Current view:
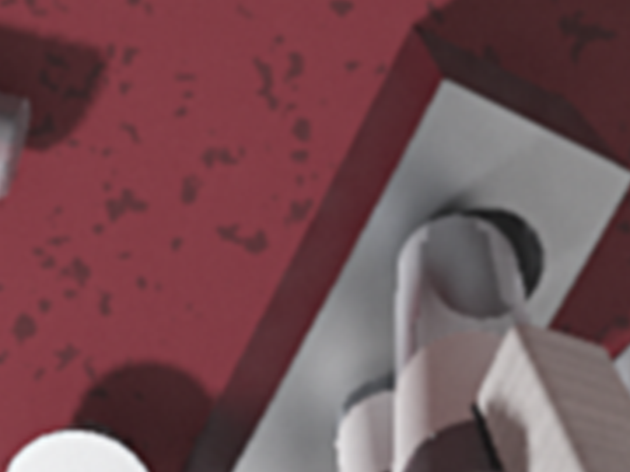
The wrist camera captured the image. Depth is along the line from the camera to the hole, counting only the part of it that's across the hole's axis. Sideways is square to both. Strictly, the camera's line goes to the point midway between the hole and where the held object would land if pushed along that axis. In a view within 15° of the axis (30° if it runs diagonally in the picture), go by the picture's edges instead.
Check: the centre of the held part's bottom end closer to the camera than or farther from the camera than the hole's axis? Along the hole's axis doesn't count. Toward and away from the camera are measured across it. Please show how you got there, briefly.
Tip at [457, 270], hole at [486, 264]
Gap along the axis ≈ 4.7 mm
Pushed straight in, it lands at [453, 261]
Its miss has a component of 14.9 px closer to the camera
Scale that way ≈ 5.3 px/mm
Offset = 14.9 / 5.3 = 2.8 mm
Final answer: closer
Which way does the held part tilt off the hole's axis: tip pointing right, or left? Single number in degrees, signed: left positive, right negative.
-4
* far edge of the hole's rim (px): [505, 314]
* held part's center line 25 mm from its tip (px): [463, 323]
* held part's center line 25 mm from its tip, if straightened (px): [478, 330]
